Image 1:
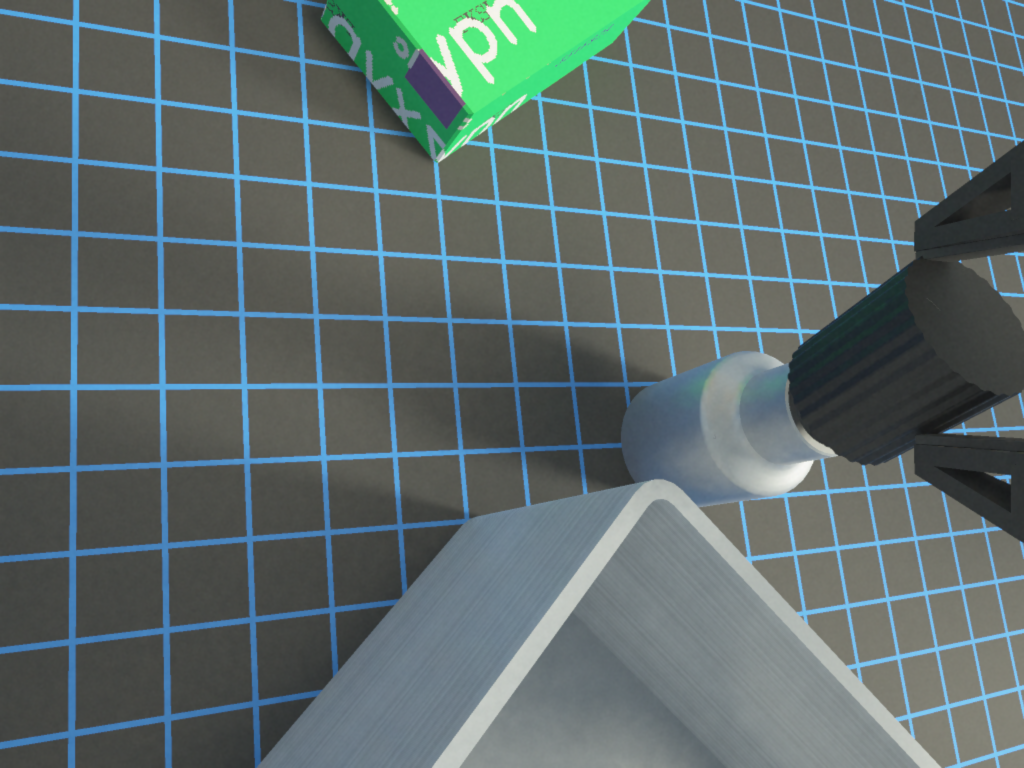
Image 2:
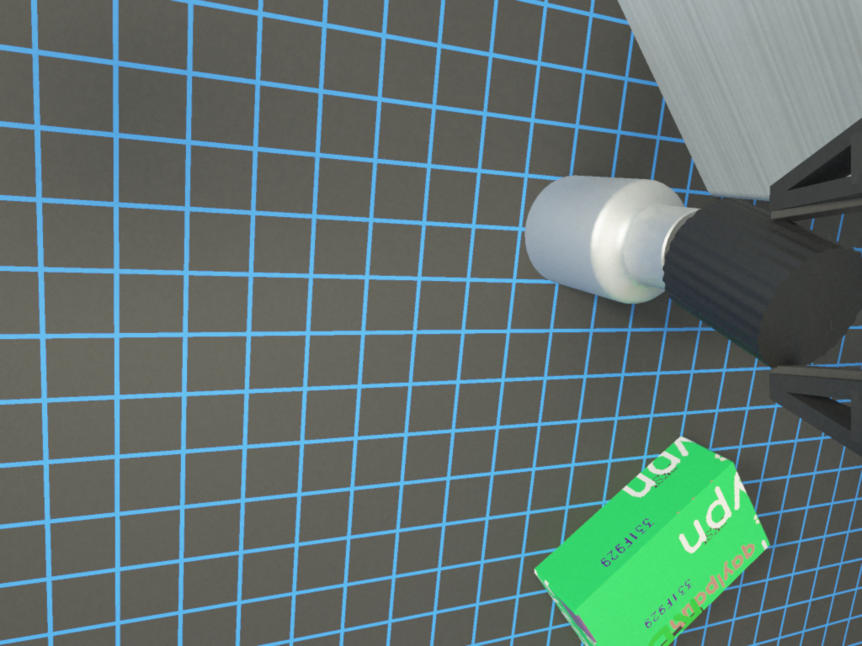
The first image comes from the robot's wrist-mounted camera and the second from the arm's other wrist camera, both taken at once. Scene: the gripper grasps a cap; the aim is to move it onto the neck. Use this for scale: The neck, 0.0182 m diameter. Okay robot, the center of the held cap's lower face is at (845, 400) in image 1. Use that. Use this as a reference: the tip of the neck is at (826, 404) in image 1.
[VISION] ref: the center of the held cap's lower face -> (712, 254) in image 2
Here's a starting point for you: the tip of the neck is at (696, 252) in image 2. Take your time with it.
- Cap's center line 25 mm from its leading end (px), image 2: (810, 309)
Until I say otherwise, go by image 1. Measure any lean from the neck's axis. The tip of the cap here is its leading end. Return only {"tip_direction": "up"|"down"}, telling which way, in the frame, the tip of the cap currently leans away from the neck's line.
{"tip_direction": "down"}
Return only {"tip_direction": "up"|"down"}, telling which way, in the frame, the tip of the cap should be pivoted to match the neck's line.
{"tip_direction": "up"}
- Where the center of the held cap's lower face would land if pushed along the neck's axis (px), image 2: (696, 252)
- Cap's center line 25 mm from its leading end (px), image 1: (966, 324)
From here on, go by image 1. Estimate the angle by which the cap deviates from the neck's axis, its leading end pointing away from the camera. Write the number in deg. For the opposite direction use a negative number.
-3
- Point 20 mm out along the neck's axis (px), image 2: (777, 267)
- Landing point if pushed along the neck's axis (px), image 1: (826, 405)
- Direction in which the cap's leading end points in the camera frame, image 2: [-0.36, -0.46, 0.81]
